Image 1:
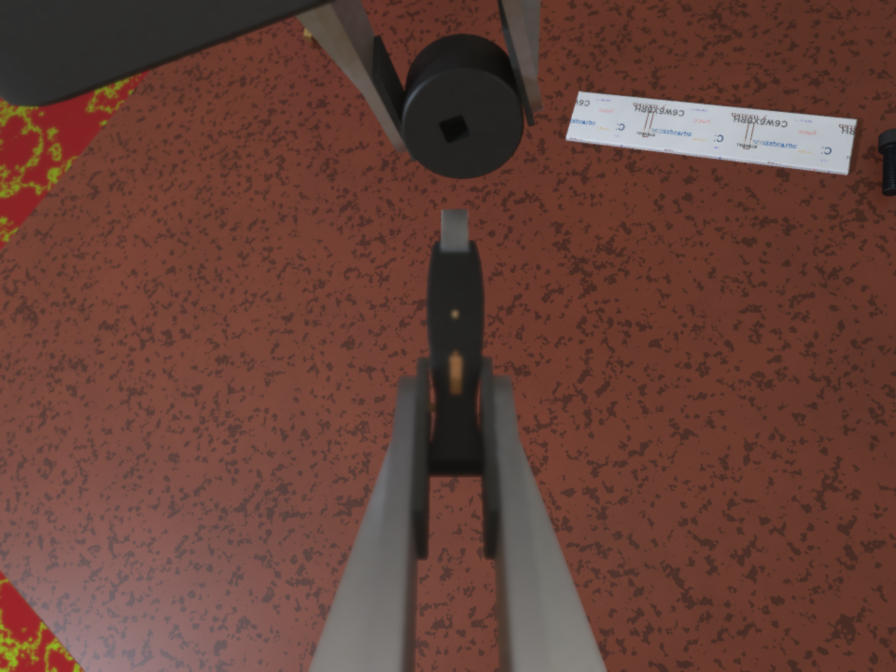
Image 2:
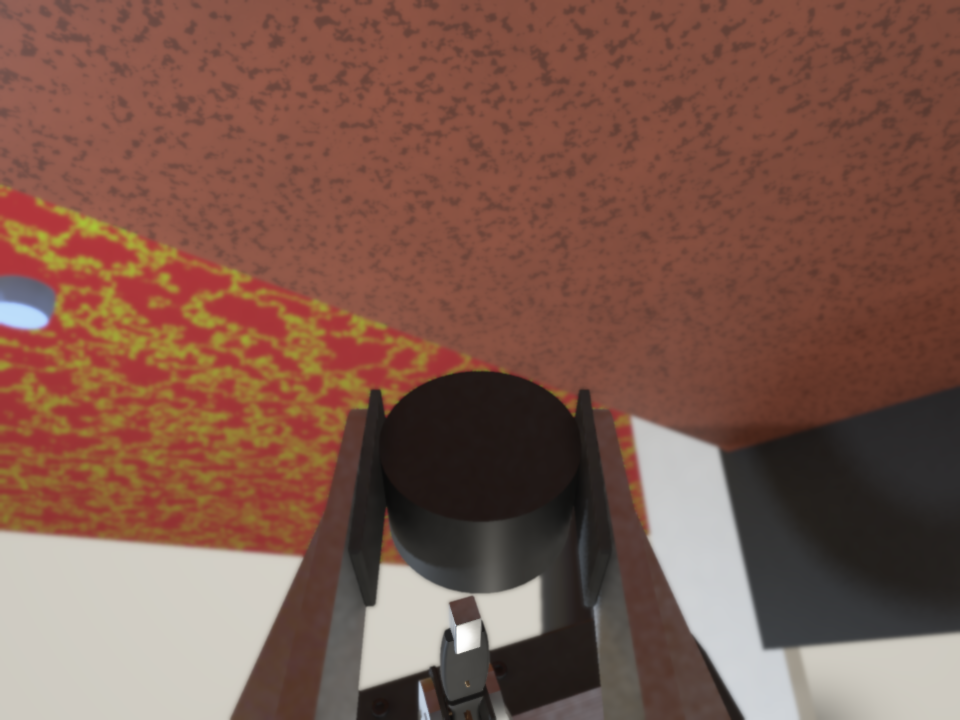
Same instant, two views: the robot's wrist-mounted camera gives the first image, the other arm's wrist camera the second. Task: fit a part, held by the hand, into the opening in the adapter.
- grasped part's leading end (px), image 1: (454,219)
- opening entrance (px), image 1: (454,129)
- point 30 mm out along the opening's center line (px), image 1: (455,218)
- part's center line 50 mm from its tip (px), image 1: (456,460)
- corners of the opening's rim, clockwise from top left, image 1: (437,122), (462,114), (471,135), (447,144)
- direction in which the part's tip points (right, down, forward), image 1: [0.00, -0.76, 0.64]
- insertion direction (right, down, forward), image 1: [0.00, -0.75, 0.66]
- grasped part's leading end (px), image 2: (464,609)
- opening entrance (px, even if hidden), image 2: (467,516)
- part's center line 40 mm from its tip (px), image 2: (464,703)
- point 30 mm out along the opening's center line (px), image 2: (468,622)
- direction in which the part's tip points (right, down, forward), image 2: [0.02, -0.74, -0.68]
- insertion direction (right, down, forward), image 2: [0.01, -0.75, -0.66]
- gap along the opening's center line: 28.3 mm
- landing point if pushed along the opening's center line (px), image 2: (463,508)
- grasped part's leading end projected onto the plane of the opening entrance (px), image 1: (453,135)
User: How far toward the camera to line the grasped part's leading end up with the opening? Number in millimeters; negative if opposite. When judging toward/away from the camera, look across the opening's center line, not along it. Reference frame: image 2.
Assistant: 1.4
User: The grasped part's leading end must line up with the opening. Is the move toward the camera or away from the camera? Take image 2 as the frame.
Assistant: toward
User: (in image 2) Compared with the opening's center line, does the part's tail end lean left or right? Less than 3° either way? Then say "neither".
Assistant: neither
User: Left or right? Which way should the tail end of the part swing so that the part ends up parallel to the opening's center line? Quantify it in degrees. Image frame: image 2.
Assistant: right, 1°
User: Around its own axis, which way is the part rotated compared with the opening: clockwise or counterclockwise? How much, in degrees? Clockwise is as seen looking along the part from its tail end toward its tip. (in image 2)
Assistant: clockwise, 21°
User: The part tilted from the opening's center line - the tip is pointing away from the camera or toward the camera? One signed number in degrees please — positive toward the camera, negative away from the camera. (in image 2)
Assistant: 1
